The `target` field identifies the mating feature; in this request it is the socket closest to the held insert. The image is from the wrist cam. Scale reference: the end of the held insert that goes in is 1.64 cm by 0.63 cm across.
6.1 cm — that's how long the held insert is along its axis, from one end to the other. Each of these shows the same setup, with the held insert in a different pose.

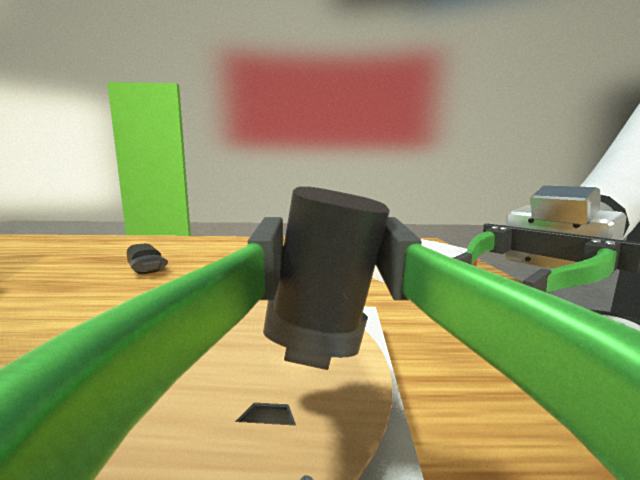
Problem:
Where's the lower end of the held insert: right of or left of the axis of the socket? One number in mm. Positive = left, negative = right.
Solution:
-14
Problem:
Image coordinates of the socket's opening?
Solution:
[268, 413]
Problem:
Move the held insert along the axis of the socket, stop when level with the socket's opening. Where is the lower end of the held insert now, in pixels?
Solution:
[306, 398]
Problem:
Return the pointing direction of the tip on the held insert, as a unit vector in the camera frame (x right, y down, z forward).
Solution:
[-0.19, 0.94, 0.30]
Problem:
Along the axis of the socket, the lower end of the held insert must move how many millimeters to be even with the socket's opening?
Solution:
16 mm

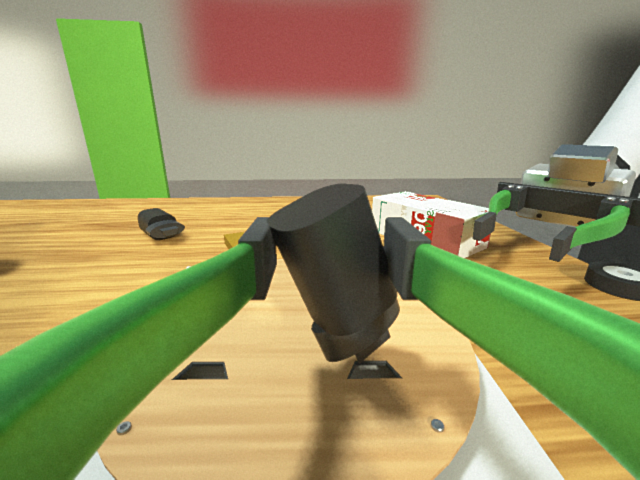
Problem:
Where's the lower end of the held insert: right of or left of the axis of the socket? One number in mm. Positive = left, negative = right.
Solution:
2
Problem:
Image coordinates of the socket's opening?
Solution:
[372, 369]
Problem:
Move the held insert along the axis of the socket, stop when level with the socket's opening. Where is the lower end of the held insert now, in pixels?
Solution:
[368, 367]
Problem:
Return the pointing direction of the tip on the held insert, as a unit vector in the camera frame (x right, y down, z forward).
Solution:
[0.35, 0.85, 0.40]
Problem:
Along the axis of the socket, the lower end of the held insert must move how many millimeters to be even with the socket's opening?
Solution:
10 mm
